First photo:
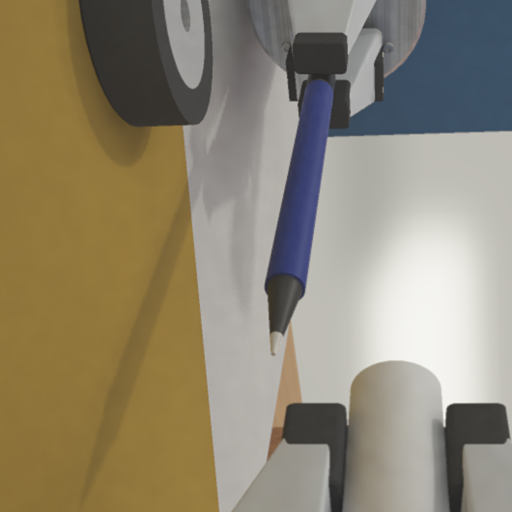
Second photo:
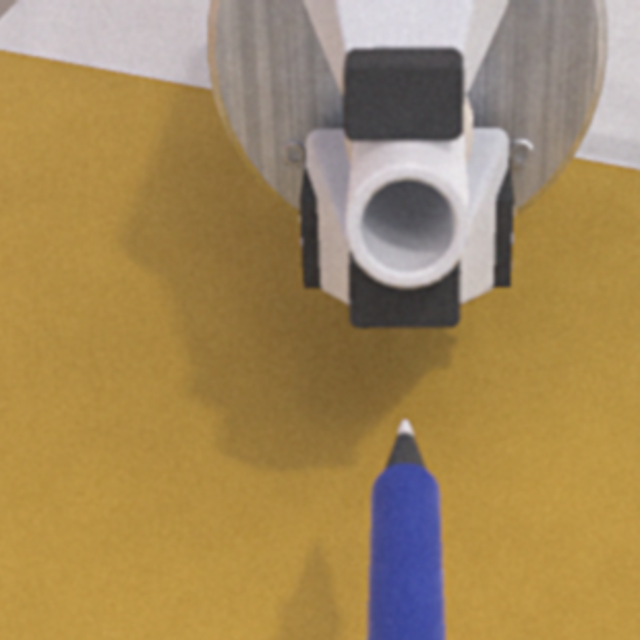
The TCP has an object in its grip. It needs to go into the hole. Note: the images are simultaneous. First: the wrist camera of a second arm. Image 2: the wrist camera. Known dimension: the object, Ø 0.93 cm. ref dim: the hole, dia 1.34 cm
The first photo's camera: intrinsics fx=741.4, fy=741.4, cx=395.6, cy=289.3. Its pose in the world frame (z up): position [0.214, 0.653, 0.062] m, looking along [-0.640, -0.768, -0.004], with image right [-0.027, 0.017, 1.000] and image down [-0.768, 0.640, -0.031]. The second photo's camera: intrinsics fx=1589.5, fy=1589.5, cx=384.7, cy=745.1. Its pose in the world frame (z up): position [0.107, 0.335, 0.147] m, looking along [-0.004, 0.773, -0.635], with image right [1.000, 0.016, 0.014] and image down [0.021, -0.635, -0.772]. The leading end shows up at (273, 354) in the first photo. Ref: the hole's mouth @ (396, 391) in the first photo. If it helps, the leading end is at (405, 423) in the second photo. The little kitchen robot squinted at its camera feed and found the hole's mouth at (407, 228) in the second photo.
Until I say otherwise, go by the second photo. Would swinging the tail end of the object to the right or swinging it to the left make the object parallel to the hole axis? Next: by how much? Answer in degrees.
0°
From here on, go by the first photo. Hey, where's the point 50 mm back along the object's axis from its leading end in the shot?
(297, 214)
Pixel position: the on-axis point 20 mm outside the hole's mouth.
(396, 321)
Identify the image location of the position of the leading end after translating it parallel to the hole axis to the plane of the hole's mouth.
(266, 392)
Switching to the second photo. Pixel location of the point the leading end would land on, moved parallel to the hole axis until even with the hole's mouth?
(405, 391)
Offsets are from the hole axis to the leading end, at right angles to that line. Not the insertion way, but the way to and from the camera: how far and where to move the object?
25 mm closer to the camera
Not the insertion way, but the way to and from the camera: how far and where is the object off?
25 mm too far from the camera
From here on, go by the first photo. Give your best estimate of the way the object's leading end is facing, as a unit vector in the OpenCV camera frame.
[0.00, 0.65, -0.76]
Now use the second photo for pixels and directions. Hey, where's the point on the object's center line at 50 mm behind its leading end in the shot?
(406, 614)
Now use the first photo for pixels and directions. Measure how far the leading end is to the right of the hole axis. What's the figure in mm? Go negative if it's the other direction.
-25
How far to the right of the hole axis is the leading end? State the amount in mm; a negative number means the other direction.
-25
